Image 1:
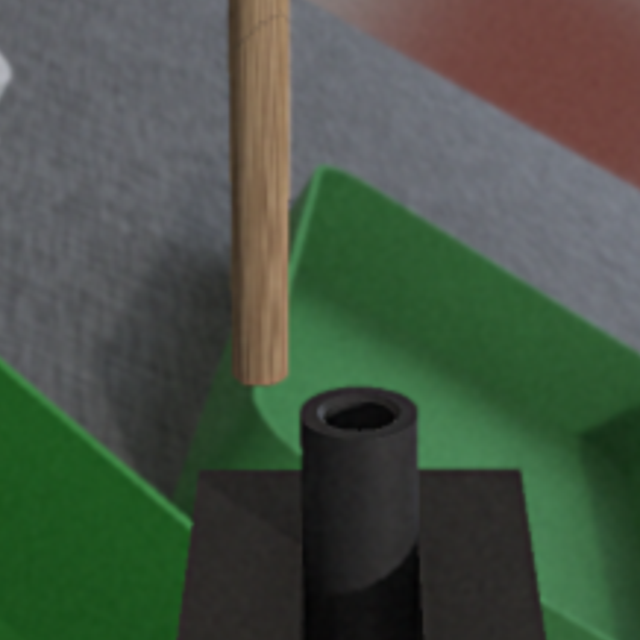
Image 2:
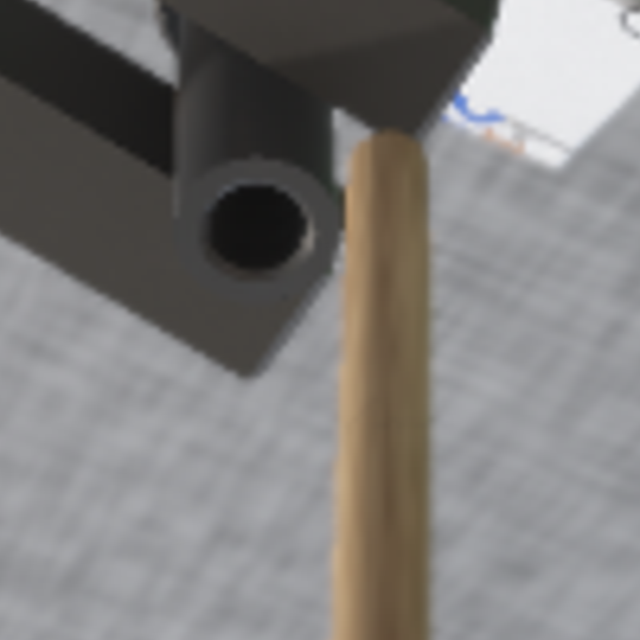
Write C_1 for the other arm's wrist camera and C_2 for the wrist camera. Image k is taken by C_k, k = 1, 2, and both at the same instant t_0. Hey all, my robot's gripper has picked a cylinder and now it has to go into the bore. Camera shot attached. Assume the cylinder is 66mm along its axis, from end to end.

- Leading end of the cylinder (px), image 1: x=260, y=375
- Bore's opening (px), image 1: x=359, y=411
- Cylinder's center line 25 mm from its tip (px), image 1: x=258, y=45
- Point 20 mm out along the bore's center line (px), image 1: x=356, y=143
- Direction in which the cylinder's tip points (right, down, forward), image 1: [-0.01, 0.92, 0.39]
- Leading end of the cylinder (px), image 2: x=388, y=165
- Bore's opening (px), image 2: x=256, y=231
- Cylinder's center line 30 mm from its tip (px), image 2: x=384, y=498
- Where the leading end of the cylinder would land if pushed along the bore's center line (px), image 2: x=387, y=153
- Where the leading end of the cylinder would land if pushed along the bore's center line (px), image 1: x=260, y=391
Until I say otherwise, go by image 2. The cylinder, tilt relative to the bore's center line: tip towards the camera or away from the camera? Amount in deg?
0°
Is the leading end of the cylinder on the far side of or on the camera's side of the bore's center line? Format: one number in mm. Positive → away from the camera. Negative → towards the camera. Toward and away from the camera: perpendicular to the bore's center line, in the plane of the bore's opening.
-4.2
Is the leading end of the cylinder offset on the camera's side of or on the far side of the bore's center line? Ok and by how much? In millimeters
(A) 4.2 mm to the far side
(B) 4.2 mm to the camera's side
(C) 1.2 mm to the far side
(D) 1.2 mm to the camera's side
B
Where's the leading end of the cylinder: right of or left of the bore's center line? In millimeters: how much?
Right, 6.8 mm
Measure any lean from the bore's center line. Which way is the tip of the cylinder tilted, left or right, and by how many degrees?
Right, 3 degrees
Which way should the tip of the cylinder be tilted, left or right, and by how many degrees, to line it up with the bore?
Left, 3 degrees
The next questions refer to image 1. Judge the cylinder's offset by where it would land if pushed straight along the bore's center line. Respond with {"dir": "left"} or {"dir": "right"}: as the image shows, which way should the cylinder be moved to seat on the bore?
{"dir": "right"}
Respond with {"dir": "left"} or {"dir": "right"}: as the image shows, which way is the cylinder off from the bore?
{"dir": "left"}
